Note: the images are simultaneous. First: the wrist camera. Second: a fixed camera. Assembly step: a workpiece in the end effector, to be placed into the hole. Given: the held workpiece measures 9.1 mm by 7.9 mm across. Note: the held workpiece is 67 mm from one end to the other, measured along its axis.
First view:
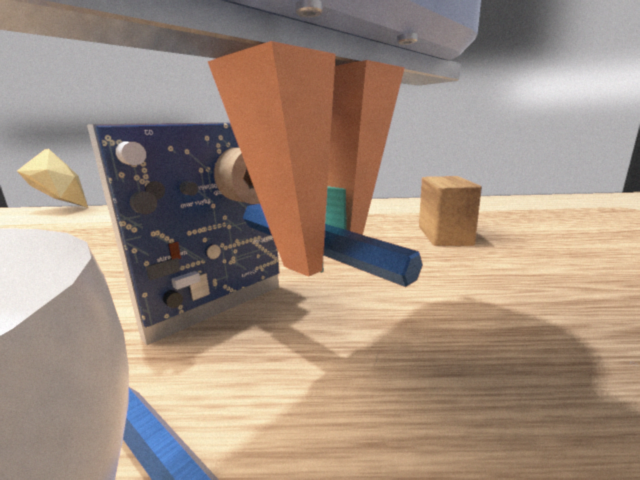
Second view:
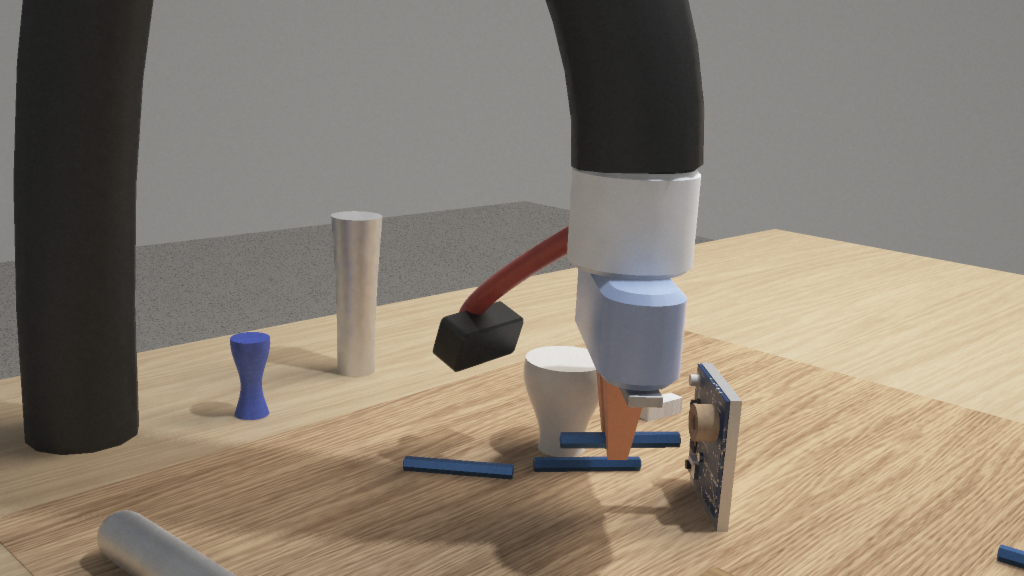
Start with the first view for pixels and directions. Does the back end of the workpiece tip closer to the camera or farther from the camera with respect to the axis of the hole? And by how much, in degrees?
1° closer
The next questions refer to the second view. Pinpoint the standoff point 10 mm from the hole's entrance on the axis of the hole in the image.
x=675, y=422
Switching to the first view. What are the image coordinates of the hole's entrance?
x=255, y=176
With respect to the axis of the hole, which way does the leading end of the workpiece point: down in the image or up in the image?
Up
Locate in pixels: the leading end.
x=252, y=215
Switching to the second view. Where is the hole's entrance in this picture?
x=693, y=422
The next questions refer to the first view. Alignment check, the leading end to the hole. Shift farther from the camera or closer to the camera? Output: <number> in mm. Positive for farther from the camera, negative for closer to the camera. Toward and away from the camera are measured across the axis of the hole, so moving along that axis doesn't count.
2.2
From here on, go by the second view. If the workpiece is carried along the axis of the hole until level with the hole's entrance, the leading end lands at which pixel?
x=688, y=439
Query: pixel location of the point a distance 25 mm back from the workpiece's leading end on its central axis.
x=635, y=439
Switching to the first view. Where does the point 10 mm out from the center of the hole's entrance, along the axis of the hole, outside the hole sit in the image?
x=272, y=178
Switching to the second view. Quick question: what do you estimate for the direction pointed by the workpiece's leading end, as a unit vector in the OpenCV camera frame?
[1.00, 0.00, 0.03]
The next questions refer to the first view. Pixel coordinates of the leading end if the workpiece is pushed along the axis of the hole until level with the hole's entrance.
x=245, y=213
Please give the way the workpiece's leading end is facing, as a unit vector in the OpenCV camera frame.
[-0.70, -0.25, 0.66]
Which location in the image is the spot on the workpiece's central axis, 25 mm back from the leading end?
x=296, y=230
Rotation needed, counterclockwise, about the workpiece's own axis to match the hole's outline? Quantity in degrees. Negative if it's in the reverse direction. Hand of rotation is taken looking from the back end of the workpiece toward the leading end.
0
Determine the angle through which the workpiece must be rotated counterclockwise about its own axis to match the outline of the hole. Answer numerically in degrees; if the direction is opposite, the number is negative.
0
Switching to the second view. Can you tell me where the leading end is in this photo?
x=679, y=439
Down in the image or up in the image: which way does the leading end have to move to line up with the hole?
Up
